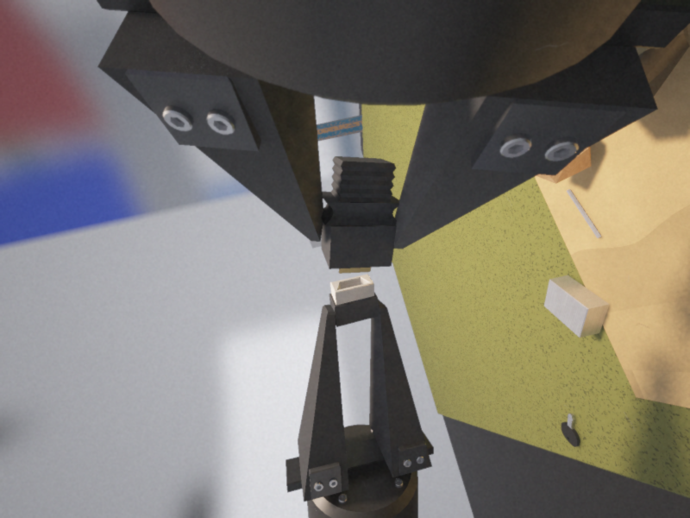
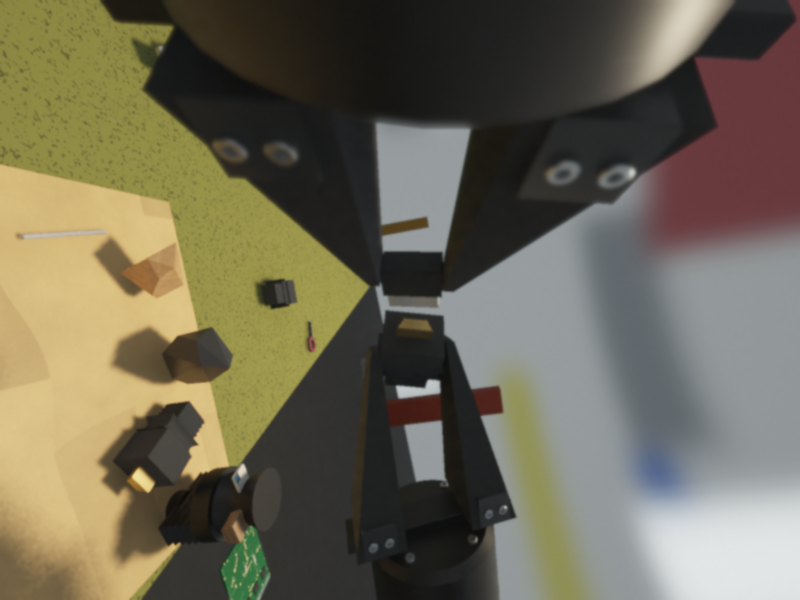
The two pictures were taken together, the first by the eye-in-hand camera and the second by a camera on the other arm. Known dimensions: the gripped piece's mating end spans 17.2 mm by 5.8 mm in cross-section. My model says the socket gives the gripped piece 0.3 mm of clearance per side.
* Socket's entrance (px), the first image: [352, 282]
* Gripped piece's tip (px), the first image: [353, 270]
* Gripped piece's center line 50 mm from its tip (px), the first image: [362, 172]
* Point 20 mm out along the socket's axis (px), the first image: [349, 252]
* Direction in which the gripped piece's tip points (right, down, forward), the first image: [-0.07, 0.91, 0.41]
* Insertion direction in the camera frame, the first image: [0.07, 0.86, 0.51]
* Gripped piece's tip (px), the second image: [415, 324]
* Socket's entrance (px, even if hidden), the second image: [414, 299]
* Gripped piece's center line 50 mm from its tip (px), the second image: [406, 369]
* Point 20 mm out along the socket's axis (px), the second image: [416, 325]
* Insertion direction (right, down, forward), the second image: [-0.08, -0.67, -0.74]
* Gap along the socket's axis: 12 mm
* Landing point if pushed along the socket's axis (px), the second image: [414, 308]
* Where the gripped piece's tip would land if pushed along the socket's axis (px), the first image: [354, 288]
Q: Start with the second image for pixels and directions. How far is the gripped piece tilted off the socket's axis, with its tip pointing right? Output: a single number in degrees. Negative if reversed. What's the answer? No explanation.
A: 8.8
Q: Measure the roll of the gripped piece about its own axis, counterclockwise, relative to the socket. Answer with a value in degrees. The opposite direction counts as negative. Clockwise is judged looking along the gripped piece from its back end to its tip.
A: -3.0
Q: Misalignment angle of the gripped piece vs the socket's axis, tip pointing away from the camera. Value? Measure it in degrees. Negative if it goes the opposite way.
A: -5.3
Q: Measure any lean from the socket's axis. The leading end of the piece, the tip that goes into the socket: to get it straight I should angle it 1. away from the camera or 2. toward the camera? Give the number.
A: 1
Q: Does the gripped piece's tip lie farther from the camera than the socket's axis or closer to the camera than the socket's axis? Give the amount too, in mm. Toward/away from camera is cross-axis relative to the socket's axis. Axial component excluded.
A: Closer, 6 mm
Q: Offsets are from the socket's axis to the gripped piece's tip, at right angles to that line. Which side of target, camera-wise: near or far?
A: Near.
